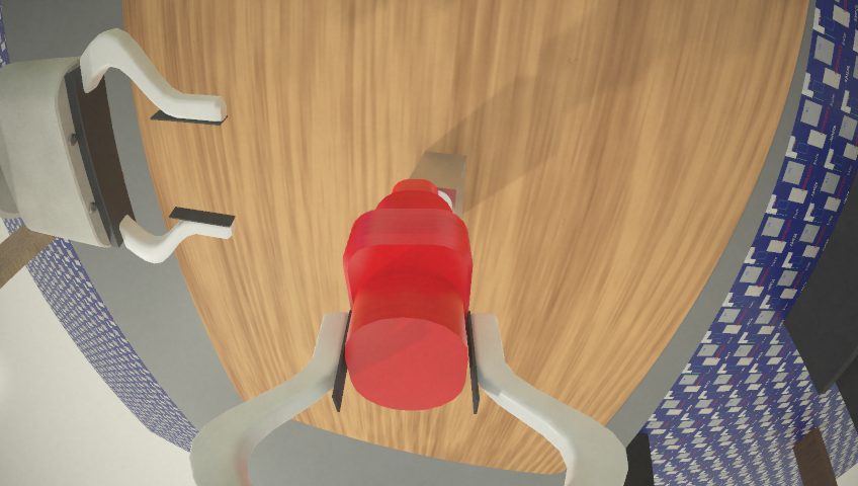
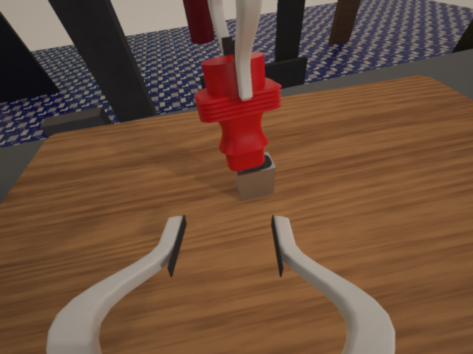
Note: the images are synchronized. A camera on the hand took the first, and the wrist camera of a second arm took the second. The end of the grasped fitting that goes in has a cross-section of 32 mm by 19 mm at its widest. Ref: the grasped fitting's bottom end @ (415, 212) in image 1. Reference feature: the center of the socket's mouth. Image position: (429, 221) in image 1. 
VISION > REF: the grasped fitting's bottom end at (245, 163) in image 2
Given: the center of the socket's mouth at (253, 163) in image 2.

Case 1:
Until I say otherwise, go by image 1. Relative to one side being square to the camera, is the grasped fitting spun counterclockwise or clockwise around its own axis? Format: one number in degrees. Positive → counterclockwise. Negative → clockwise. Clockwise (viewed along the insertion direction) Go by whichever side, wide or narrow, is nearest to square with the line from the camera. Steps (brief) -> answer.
Across its tip, its midline runs from (393, 212) to (437, 212)
Square to the camera, that would run from (393, 210) to (437, 213)
So it's rolled about 4° counterclockwise
Answer: 4
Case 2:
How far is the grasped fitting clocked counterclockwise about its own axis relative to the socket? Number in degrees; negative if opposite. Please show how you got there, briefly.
Across its tip, its midline runs from (393, 212) to (437, 212)
Matched to the socket, that would run from (393, 211) to (437, 212)
So it's rolled about 1° counterclockwise
Answer: 1
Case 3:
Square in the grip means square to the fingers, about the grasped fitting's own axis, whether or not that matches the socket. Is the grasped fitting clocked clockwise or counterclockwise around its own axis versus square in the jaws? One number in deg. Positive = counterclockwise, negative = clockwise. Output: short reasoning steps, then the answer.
Across its tip, its midline runs from (393, 212) to (437, 212)
Square in the fingers, that would run from (393, 212) to (437, 212)
So it's rolled about 0°
Answer: 0
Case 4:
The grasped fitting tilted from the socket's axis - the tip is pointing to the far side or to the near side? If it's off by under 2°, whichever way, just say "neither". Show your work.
If it were straight, the grasped fitting would be seen about 33° from end-on
It's seen about 30° from end-on
Its rear end leans 33 - 30 = 3° to the near side, so its tip points to the far side
Answer: Far side
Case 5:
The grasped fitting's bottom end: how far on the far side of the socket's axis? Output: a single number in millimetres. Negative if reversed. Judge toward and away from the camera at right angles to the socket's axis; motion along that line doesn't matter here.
-6.6
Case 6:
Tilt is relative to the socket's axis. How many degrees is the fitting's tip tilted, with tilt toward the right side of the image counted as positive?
-11°
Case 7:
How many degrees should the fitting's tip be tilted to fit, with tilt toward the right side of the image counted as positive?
11°
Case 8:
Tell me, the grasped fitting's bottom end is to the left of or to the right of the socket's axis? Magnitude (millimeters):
7.2 mm left
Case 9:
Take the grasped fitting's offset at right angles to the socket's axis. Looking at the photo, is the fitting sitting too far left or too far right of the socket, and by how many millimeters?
Too far left, 7.2 mm
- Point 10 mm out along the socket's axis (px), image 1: (425, 233)
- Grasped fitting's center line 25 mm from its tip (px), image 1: (413, 246)
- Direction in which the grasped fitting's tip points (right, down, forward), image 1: [0.00, -0.57, 0.82]
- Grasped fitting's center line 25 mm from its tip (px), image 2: (242, 137)
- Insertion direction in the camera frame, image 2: [0.07, 0.65, 0.76]
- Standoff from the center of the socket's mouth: 7.5 mm
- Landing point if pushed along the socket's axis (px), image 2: (246, 168)
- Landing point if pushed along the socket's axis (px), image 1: (419, 203)
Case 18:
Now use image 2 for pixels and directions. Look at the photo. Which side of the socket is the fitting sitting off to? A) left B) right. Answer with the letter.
A
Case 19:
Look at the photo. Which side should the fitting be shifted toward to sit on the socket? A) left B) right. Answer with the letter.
B
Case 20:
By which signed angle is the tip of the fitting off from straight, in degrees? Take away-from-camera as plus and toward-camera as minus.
-11°
